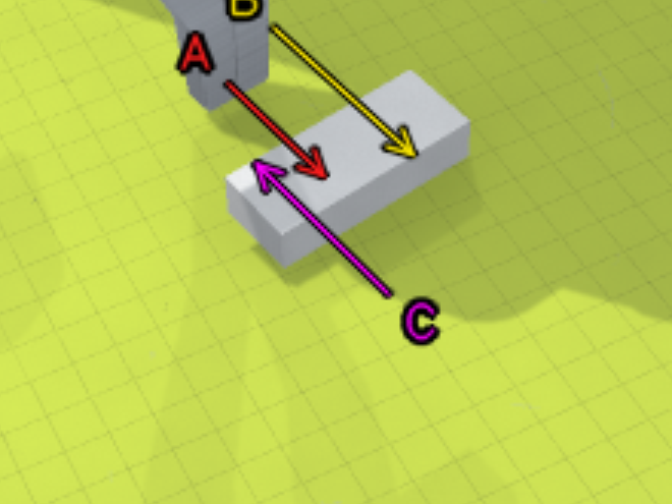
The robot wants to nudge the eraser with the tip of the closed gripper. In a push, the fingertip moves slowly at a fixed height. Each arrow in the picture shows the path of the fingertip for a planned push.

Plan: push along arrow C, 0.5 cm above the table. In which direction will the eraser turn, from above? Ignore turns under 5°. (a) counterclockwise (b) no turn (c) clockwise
c
